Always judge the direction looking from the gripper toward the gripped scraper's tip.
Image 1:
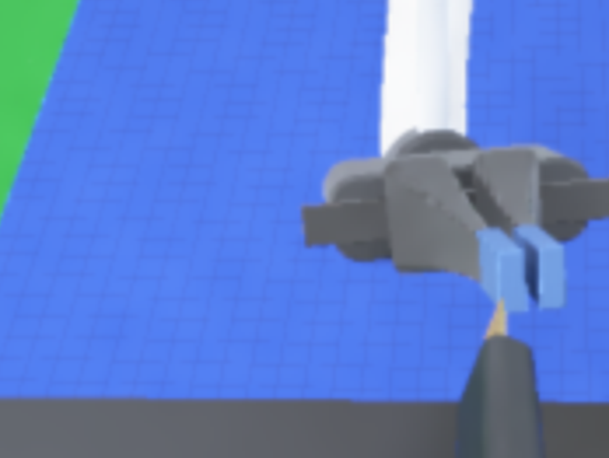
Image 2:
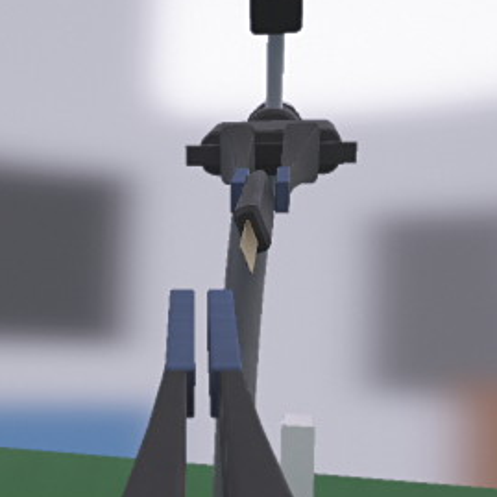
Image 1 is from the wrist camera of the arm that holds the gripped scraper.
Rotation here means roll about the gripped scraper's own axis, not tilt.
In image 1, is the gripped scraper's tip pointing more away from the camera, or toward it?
Away

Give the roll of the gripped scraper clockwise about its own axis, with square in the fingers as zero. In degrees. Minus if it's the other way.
21
